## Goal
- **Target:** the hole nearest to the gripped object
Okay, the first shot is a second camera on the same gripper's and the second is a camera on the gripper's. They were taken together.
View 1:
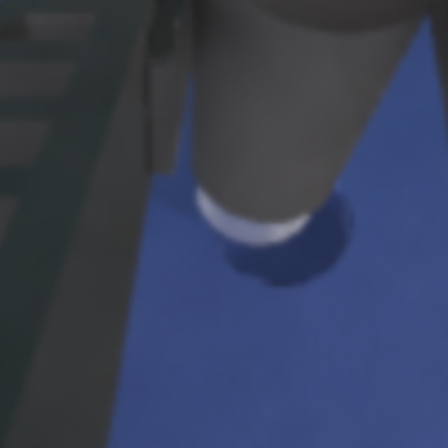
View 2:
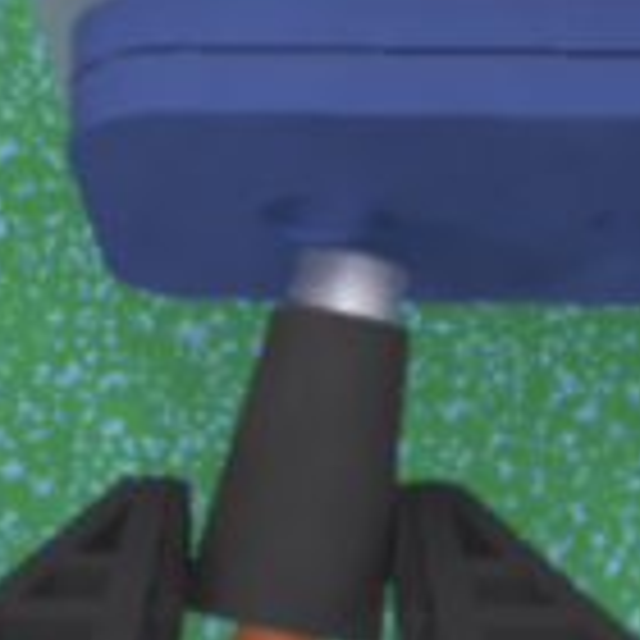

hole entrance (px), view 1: [283, 219]
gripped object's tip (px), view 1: [253, 196]
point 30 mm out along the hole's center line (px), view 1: [277, 58]
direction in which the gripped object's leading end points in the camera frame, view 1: [-0.18, 0.71, 0.68]
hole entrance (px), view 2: [325, 217]
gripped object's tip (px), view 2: [353, 261]
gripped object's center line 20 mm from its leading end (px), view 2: [313, 461]
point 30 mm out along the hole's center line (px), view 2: [322, 519]
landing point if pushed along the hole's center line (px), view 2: [353, 219]
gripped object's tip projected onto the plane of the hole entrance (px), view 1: [255, 216]
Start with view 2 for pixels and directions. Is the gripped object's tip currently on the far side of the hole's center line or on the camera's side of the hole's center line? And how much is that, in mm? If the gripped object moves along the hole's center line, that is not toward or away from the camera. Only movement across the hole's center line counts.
0.4 mm to the far side
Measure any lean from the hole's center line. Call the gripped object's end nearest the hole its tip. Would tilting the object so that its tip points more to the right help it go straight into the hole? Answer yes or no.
no
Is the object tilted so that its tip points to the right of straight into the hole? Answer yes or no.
yes
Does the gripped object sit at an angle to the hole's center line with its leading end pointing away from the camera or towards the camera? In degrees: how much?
8° towards
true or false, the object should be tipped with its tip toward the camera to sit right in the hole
false
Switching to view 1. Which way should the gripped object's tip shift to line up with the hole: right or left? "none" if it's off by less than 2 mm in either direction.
right
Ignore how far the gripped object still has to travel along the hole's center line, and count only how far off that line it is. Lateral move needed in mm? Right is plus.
2.7 mm
